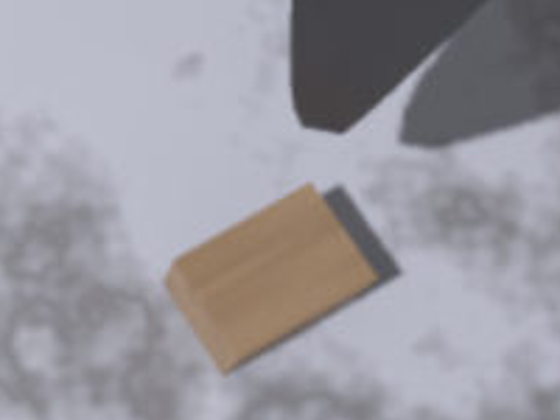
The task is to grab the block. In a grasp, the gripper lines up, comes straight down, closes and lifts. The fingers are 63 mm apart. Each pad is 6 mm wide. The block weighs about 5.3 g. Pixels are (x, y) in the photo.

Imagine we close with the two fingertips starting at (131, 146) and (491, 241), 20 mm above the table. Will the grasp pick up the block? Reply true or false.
false
